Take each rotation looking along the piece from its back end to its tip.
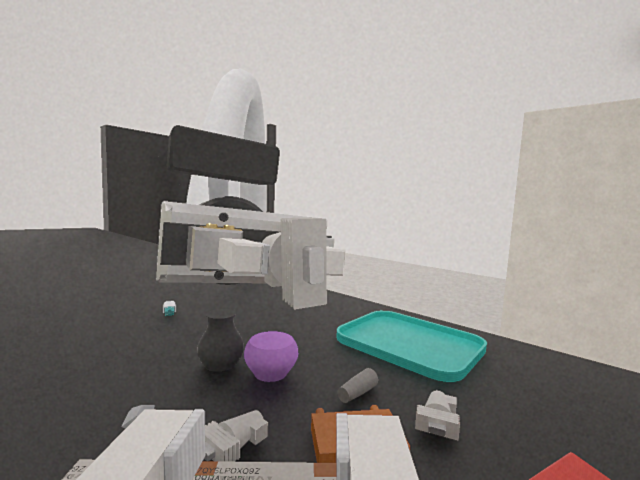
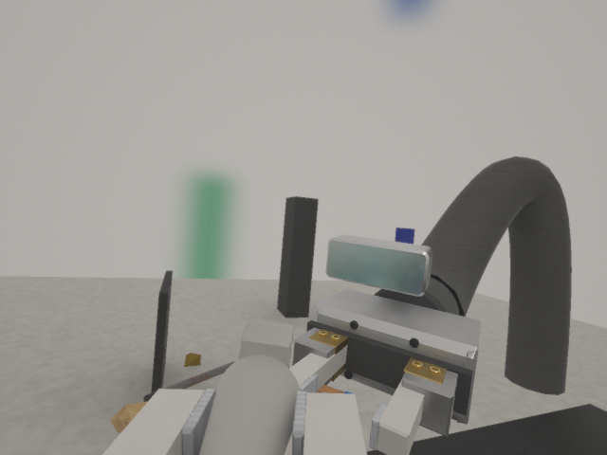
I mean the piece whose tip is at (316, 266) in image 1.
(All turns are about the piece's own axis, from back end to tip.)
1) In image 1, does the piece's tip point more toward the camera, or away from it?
Toward
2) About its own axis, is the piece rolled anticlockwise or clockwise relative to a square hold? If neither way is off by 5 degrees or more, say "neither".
Clockwise
